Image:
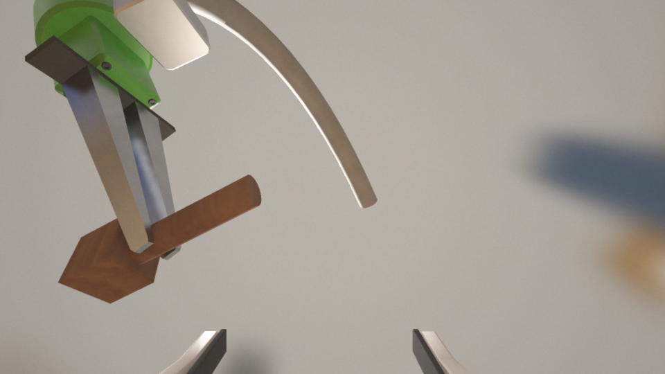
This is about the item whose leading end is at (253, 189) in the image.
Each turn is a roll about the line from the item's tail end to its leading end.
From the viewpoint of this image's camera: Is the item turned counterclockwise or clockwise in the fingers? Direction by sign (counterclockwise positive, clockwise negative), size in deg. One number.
-18

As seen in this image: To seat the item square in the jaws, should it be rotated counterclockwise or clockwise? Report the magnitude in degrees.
counterclockwise, 18°
